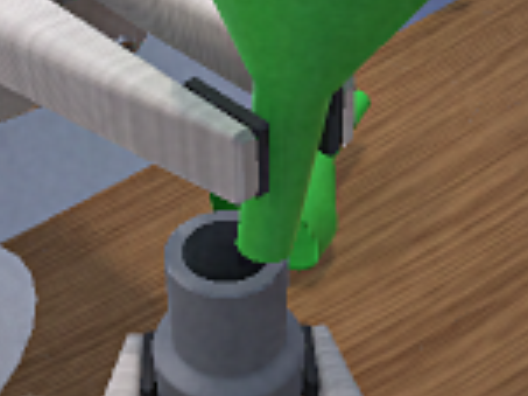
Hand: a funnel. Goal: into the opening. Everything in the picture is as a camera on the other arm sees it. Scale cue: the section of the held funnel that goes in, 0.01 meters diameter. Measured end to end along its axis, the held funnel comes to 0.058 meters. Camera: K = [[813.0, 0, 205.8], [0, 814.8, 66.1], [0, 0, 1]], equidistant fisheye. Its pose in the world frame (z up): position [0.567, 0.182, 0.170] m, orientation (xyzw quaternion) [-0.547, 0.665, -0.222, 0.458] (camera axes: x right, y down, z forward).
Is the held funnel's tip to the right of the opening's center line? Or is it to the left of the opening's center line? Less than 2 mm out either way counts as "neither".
Right

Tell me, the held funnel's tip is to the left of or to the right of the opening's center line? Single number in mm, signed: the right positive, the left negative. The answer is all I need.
+5.6

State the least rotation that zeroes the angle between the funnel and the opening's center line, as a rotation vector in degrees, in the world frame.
[-8, -6, -2]

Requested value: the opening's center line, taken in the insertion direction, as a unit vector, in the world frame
[0.00, 0.33, -0.94]

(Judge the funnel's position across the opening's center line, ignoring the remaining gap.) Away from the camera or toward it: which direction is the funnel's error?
Toward the camera.

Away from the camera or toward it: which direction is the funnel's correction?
Away from the camera.

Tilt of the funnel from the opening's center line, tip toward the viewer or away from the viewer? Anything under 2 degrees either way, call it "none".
Toward

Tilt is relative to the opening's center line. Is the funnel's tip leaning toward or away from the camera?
It's leaning toward the camera.

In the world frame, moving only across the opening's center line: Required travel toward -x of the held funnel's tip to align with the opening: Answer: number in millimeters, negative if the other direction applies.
-4.3

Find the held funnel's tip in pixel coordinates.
(264, 245)

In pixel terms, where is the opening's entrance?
(226, 250)

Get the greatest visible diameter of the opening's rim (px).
89

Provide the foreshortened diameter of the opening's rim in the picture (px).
62

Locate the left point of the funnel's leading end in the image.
(236, 242)

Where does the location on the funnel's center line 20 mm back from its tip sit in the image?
(286, 123)

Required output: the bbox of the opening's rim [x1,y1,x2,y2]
[181, 220, 270, 282]

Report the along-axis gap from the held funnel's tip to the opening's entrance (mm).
5.0

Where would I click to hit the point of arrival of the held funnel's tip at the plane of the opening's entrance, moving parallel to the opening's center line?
(264, 270)
